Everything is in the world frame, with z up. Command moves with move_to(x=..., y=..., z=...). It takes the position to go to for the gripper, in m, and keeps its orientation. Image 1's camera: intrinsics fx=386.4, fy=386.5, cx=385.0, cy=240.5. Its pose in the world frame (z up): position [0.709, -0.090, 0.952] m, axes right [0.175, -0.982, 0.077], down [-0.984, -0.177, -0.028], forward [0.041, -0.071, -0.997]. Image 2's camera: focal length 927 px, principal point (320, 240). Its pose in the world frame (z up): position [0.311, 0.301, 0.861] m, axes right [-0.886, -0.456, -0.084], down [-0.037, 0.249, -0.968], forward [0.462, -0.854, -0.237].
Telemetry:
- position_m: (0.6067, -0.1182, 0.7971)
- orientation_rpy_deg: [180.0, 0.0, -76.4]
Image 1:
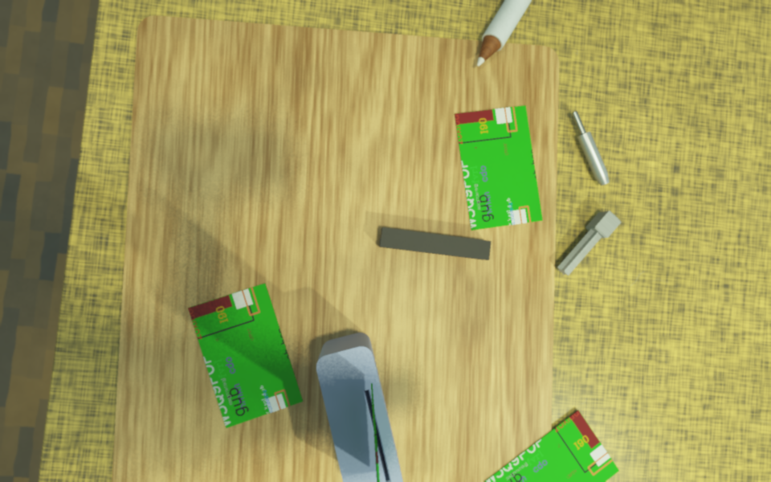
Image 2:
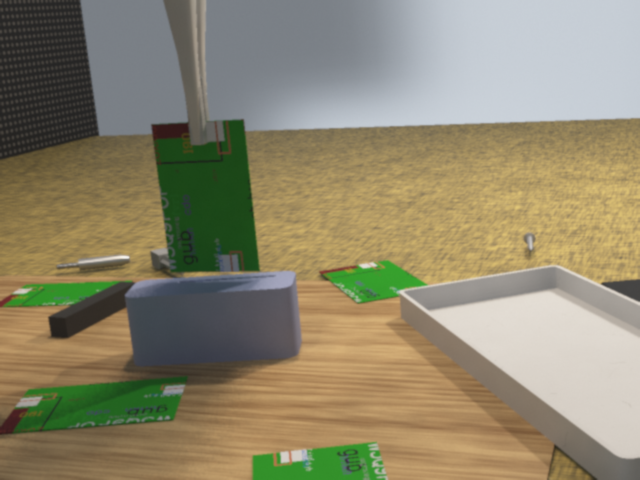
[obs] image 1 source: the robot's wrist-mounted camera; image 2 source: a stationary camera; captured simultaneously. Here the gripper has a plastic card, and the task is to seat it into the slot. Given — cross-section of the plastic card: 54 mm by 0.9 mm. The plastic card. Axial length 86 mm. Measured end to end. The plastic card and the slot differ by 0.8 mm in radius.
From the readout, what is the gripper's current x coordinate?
0.6067 m
